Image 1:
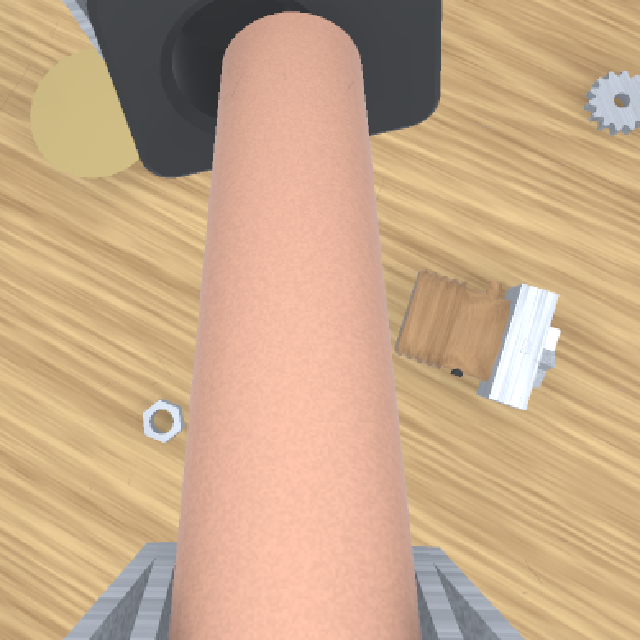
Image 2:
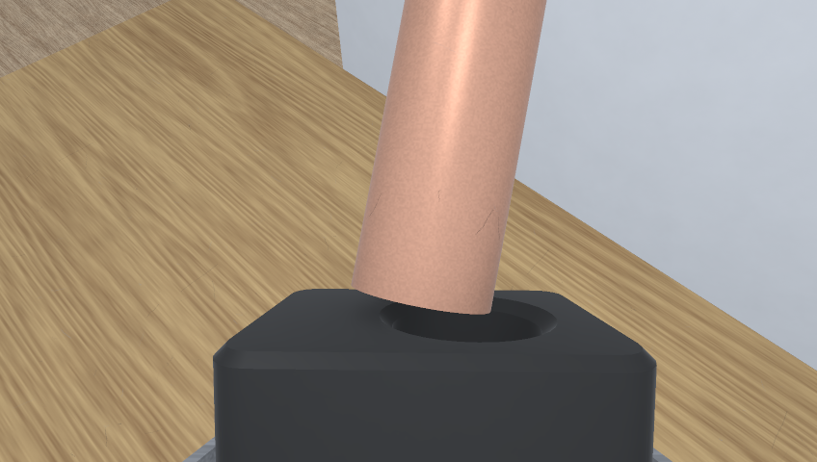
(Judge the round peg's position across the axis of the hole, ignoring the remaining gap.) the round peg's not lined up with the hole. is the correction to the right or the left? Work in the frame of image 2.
to the right

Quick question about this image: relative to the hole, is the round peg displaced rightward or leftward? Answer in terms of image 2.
It's displaced leftward.

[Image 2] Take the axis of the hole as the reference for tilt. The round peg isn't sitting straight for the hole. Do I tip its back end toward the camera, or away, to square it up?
Toward

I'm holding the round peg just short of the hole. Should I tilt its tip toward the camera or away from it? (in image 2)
Away from the camera.

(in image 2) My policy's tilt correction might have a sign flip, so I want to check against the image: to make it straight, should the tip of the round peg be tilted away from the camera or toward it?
The tip should be tilted away from the camera.

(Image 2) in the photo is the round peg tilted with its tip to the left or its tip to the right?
left

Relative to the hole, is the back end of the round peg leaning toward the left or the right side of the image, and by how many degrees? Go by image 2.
Toward the right side, 10 degrees

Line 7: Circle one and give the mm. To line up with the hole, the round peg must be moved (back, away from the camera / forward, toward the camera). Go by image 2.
Forward, toward the camera, 0.9 mm

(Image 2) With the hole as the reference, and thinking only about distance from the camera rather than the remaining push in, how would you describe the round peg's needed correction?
Closer to the camera

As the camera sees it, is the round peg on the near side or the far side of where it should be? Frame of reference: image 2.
the far side
